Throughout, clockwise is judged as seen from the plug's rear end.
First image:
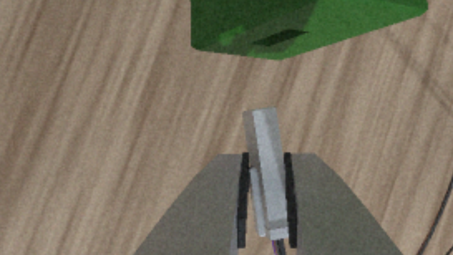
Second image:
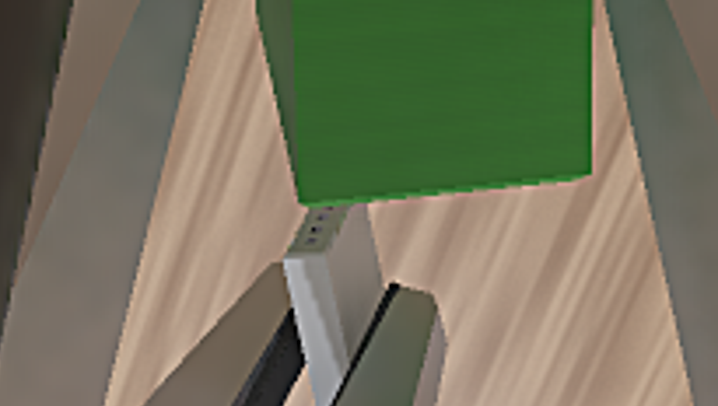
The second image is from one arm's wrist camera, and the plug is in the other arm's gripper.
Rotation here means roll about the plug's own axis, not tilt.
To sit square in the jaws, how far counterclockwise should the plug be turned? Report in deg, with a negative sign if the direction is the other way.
11

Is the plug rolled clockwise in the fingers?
Yes
